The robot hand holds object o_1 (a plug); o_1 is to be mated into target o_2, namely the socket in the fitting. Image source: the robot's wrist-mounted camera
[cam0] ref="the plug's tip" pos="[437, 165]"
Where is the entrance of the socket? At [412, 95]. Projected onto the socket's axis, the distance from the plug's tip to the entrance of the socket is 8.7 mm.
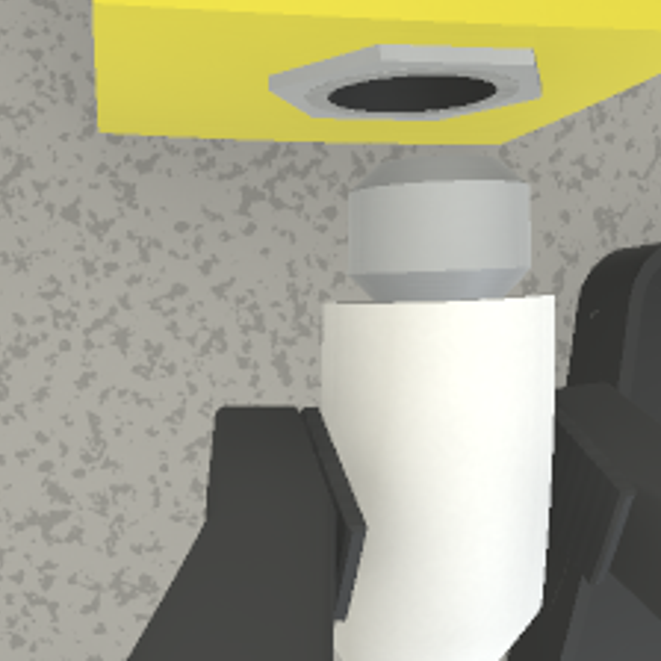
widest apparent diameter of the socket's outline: 169 px
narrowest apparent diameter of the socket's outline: 37 px
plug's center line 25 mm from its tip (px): [437, 406]
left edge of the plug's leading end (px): [375, 167]
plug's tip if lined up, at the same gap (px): [414, 172]
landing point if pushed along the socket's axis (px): [435, 83]
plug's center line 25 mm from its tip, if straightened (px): [437, 406]
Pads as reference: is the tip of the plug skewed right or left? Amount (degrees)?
0 degrees
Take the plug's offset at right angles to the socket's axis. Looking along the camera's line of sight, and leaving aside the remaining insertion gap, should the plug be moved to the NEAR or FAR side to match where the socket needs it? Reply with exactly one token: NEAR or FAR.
FAR
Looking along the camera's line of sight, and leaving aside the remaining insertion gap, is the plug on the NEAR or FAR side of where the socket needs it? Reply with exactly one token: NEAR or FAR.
NEAR
